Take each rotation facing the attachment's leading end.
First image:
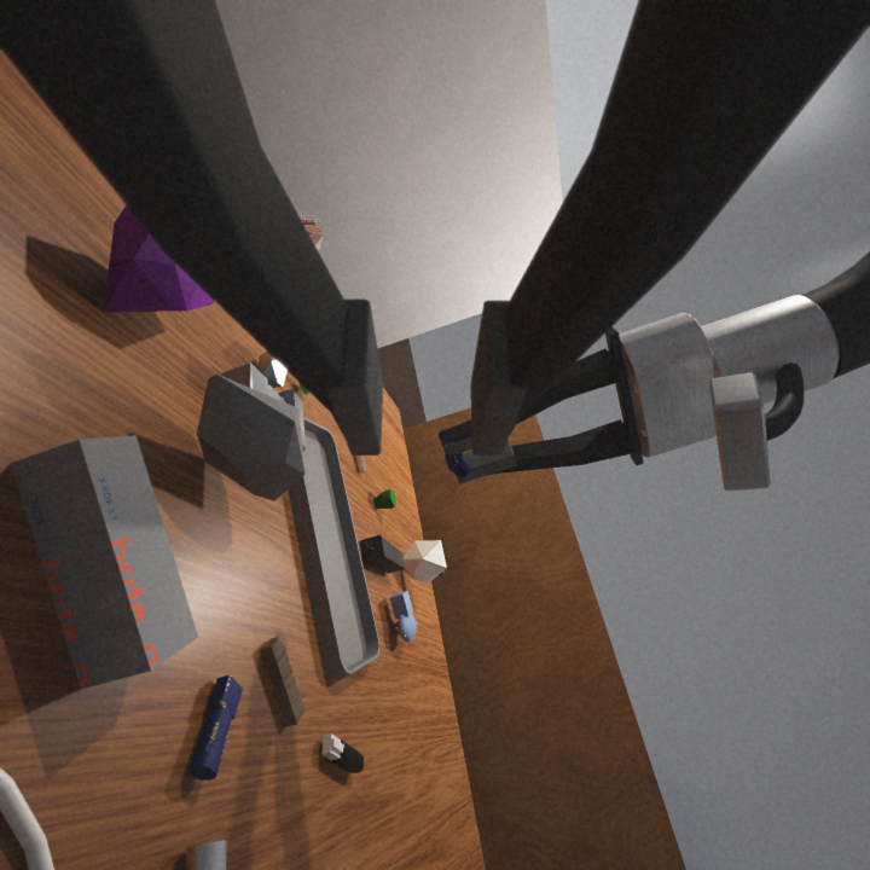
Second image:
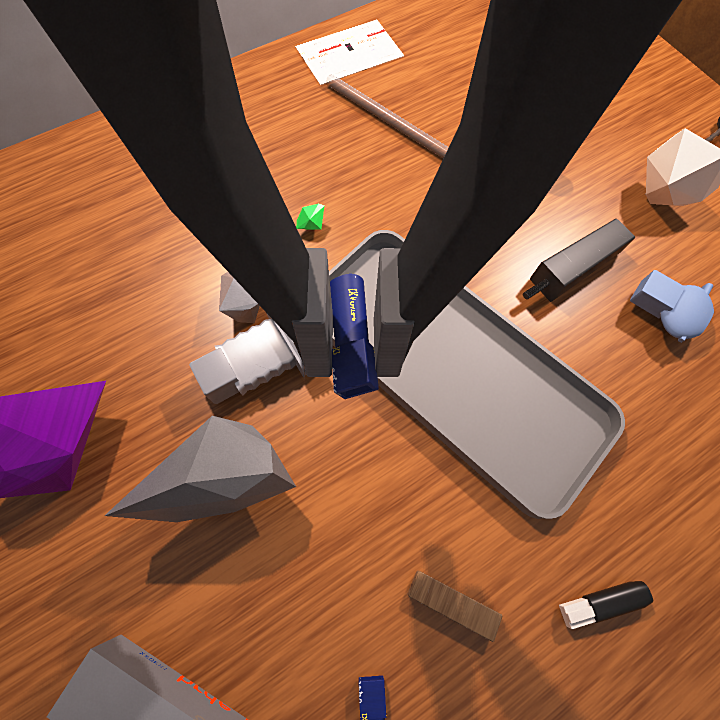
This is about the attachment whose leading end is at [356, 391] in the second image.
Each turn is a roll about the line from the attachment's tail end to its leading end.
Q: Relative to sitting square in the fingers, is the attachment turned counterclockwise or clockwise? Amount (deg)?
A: 28° counterclockwise

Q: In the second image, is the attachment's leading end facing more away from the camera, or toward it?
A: toward

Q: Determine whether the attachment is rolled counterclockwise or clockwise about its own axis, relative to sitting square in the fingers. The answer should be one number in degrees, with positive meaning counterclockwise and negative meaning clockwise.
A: 28
